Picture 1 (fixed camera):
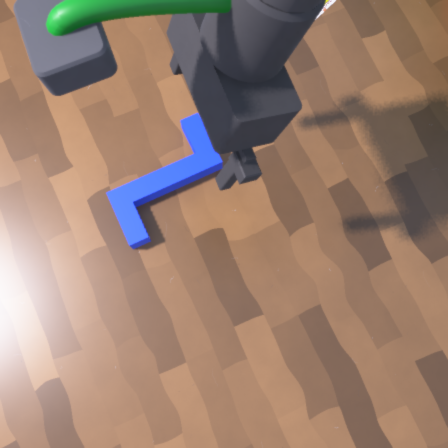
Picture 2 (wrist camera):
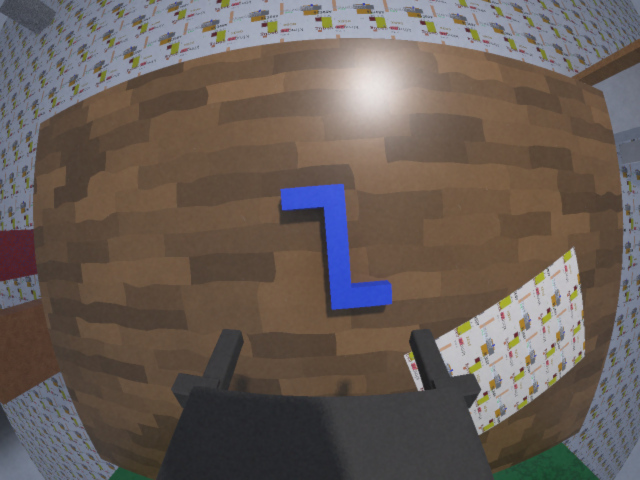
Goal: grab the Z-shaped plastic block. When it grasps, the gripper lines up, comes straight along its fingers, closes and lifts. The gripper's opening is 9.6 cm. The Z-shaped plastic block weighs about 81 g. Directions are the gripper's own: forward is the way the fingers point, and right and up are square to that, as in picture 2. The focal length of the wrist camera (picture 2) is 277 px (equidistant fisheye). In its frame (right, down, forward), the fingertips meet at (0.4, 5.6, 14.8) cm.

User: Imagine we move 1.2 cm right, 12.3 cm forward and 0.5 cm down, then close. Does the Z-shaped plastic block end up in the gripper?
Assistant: No

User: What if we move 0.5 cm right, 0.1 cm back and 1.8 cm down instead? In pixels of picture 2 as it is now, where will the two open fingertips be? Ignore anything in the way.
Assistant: (255, 359) and (412, 358)

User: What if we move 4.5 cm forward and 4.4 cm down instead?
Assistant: (265, 338) and (387, 338)

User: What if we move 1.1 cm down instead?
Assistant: (246, 349) and (406, 349)

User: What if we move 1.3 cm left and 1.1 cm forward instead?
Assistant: (226, 323) and (384, 325)

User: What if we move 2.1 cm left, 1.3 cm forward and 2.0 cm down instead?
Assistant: (223, 343) and (369, 347)

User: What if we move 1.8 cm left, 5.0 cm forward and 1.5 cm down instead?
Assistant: (239, 305) and (367, 306)

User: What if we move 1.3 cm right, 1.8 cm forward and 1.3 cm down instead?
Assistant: (271, 334) and (418, 331)

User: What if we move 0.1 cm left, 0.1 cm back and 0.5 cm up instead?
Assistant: (239, 331) and (410, 331)
